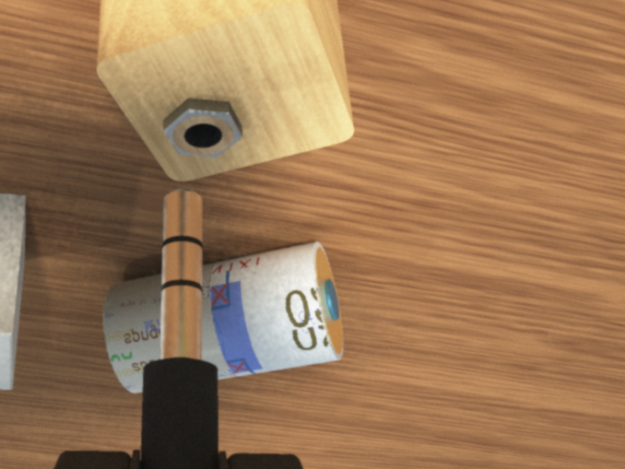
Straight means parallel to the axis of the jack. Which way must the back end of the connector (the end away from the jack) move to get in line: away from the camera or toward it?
Toward it
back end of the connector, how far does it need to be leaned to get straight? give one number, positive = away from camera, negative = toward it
-7°
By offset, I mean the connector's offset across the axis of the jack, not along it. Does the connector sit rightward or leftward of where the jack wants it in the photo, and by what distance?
Leftward, 3.6 mm
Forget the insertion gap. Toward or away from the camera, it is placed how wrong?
Too much toward the camera
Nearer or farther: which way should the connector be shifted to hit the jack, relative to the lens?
Farther
